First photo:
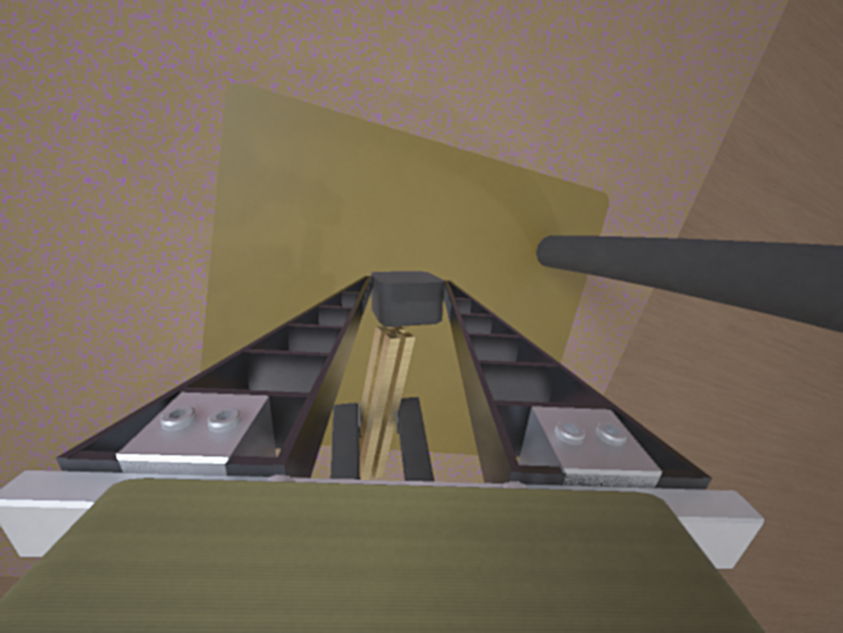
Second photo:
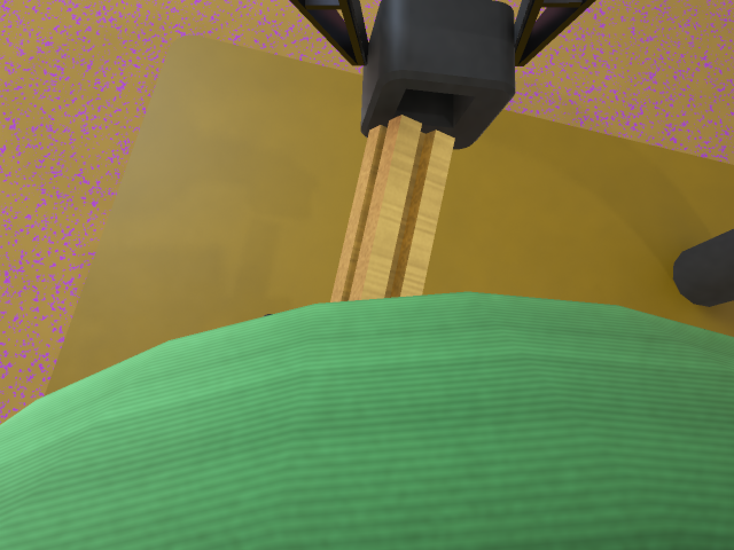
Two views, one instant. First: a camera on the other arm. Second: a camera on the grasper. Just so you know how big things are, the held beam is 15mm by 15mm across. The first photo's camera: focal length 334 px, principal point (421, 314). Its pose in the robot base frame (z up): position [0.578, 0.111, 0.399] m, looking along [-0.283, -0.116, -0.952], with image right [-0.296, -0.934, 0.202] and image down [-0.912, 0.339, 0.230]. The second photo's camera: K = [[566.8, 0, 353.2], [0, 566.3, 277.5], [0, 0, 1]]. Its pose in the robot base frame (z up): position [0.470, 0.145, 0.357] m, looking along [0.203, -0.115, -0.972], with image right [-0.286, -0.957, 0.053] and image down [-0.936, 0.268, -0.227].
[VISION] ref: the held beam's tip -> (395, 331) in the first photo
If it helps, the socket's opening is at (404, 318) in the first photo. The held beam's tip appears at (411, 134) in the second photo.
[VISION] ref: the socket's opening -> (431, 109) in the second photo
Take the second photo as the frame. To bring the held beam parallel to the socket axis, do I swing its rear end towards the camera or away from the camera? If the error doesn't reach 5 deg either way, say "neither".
neither

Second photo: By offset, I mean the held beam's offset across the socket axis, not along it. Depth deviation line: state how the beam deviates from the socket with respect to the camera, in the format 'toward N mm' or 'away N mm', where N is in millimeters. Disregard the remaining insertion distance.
toward 1.0 mm

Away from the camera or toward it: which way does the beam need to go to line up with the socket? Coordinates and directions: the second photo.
away

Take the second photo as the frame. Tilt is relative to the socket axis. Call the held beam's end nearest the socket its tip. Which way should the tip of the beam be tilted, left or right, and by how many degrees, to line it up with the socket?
Left, 11 degrees

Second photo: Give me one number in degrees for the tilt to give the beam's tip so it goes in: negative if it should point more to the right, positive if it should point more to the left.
+11°

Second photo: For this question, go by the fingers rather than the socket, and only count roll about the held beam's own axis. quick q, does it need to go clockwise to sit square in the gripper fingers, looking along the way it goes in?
no

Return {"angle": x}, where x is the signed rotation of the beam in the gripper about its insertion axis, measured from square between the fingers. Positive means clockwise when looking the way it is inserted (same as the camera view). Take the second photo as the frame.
{"angle": 26}

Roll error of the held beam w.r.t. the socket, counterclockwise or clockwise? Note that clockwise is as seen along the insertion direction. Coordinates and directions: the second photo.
clockwise
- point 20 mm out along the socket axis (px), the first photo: (404, 354)
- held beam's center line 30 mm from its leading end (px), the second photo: (384, 255)
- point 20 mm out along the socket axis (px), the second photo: (430, 188)
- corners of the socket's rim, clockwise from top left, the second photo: (406, 88), (475, 96), (453, 128), (391, 121)
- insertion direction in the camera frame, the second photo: [0.04, -0.98, 0.19]
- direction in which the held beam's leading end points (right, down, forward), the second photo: [0.22, -0.97, 0.11]
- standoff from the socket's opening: 6.8 mm
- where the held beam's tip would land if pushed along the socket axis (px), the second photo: (411, 108)
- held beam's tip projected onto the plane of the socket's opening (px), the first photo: (395, 319)

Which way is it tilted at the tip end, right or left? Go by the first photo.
right

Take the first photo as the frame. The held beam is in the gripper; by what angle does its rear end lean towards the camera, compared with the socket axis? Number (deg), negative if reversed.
-4

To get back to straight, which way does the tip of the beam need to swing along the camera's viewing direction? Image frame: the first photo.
Away from the camera
